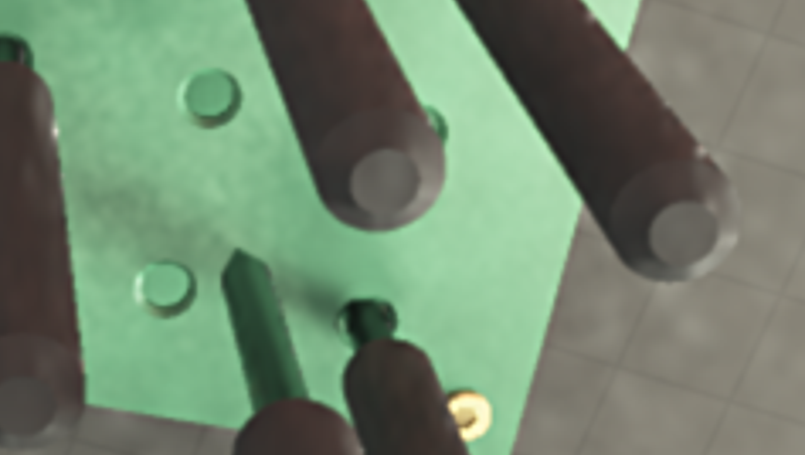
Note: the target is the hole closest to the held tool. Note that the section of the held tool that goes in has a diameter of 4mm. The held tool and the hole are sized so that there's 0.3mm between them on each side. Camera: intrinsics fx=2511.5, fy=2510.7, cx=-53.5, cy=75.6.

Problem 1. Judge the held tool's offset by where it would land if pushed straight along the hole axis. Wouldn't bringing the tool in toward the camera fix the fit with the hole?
Yes
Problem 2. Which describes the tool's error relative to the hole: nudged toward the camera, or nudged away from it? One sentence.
It's nudged away from the camera.
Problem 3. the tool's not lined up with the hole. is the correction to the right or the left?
to the right
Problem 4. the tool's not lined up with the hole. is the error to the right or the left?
to the left
